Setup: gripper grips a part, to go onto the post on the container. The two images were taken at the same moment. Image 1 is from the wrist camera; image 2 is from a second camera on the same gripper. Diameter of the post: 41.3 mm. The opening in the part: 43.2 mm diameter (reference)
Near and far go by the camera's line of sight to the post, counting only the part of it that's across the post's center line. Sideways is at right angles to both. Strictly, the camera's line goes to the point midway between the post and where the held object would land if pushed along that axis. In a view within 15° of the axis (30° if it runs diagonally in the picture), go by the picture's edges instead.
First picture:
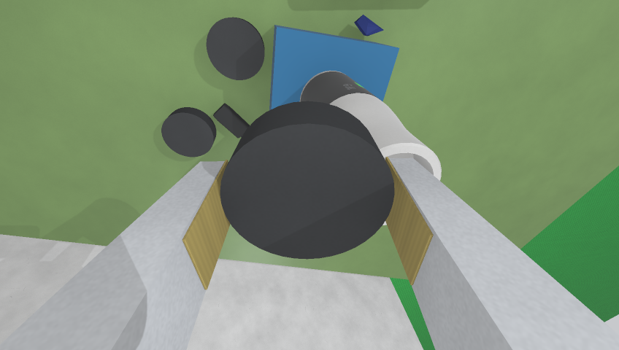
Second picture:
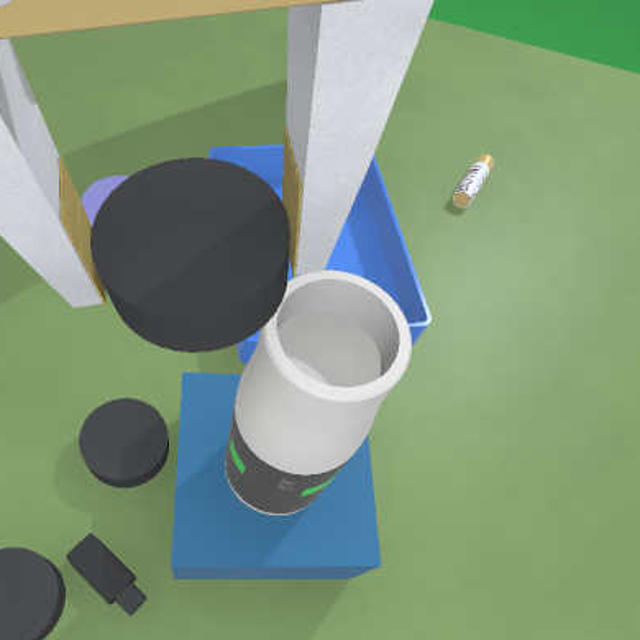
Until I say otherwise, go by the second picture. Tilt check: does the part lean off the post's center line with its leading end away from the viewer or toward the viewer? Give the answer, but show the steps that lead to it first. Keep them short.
Leading end at (199, 274)
10 mm back along its center line: (194, 249)
If it were straight, that would be at (199, 248)
The difference has a component of 1.7 px toward the viewer
At about 3.32 px/mm, that's 1.7 / 3.32 = 0.5 mm
Its tail end leans asin(0.5 / 10) = 3° that way, so its leading end points away from the viewer
=> Away

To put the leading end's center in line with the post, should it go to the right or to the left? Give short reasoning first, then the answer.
Leading end at (199, 274), post at (338, 330)
Gap along the axis ≈ 6.2 mm
Pushed straight on, it lands at (198, 288)
Its miss has a component of 145.7 px to the left
Scale that way ≈ 3.72 px/mm
Offset = 145.7 / 3.72 = 39.2 mm
=> Right

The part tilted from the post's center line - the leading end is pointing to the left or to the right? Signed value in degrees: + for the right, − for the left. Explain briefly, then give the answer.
Leading end at (199, 274)
10 mm back along its center line: (194, 249)
If it were straight, that would be at (199, 248)
The difference has a component of 5.0 px to the left
At about 4.17 px/mm, that's 5.0 / 4.17 = 1.2 mm
Its tail end leans asin(1.2 / 10) = 7° that way, so its leading end points to the right
=> +7

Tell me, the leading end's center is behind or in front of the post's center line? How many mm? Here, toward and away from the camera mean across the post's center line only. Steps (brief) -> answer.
The second picture: leading end at (199, 274), post at (338, 330)
The first picture: leading end at (307, 171), post at (393, 190)
Let g be the gap along the axis, d the offset away from the second picture's camera, and s the offset to the right in the second picture
s ≈ -39.1 mm
In the second picture it looks -1.7 mm out along the axis: 0.57 g + 0.8 d + 0.19 s = -1.7
In the first picture it looks -19.6 mm out along the axis: 0.72 g - 0.37 d + 0.59 s = -19.6
Solving: g = 6.2 mm, d = 2.7 mm
=> Behind, 2.7 mm
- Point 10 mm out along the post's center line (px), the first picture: (405, 206)
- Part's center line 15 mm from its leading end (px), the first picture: (307, 201)
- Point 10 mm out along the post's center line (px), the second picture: (348, 309)
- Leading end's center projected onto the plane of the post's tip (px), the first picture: (304, 161)

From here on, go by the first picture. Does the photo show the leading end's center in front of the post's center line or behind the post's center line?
In front

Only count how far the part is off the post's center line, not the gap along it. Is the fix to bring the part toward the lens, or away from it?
Away from the lens, 31.2 mm.
